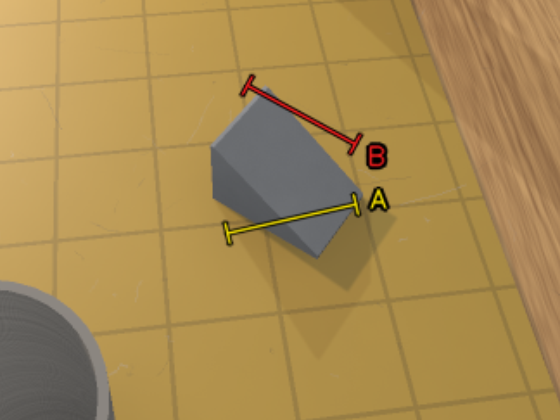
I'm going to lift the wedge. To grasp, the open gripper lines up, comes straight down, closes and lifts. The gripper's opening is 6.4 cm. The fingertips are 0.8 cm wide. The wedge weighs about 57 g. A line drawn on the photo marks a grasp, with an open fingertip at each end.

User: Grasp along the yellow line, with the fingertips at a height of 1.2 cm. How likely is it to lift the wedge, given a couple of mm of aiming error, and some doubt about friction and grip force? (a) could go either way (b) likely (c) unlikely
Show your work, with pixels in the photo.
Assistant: Open fingertips: (227, 233) and (355, 204)
Way in: clear.
The fingers overlap it by 1.0 cm from their tips.
They meet a corner or a slope.
That's too steep for friction to hold.
Answer: c
